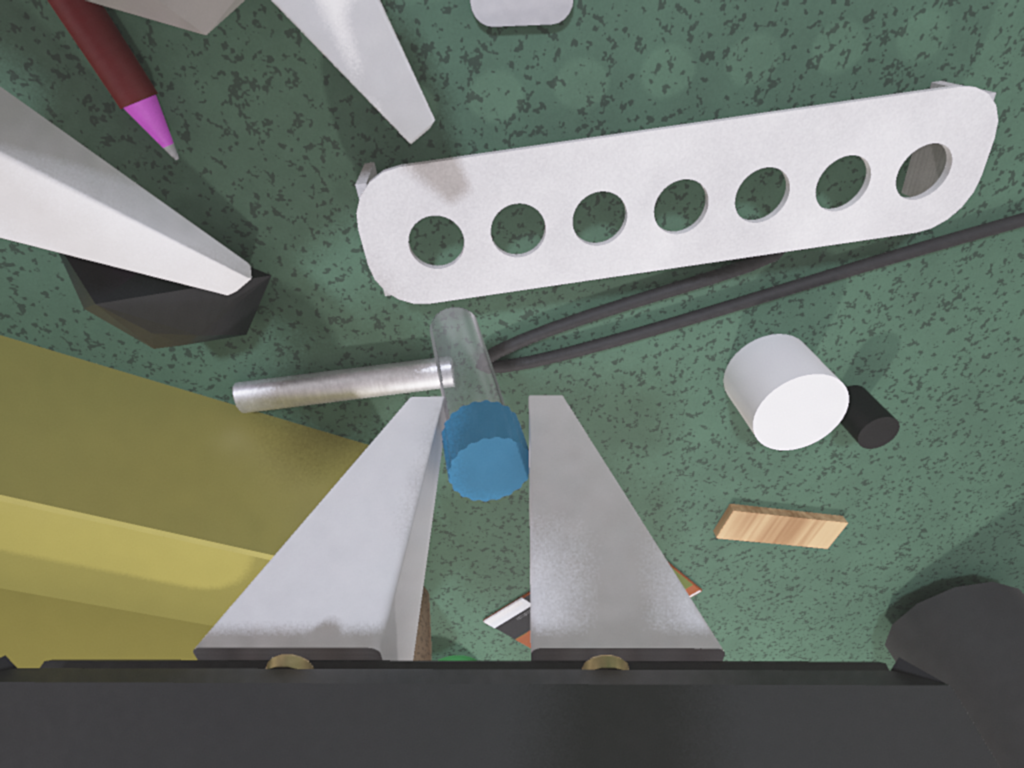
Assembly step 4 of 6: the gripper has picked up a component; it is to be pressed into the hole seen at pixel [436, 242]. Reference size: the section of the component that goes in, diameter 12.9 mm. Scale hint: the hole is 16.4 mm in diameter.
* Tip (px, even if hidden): (453, 327)
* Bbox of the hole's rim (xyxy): [408, 215, 464, 268]
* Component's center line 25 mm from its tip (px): (467, 379)
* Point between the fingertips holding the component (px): (487, 405)
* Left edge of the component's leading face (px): (431, 328)
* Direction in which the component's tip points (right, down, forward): [-0.20, -0.56, 0.80]
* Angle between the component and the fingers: 13°
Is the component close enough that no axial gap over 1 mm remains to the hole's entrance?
No
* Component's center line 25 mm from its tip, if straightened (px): (455, 381)
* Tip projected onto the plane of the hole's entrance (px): (452, 281)
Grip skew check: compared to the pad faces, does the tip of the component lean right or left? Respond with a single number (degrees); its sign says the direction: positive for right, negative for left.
-13
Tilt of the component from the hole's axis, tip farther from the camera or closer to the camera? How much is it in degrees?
1° farther
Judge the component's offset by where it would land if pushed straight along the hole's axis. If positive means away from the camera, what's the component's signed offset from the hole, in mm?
+12.1 mm
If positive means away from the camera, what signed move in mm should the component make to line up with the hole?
-12.1 mm
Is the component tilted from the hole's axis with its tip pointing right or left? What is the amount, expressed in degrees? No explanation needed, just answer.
6° left
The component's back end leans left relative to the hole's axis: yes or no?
No
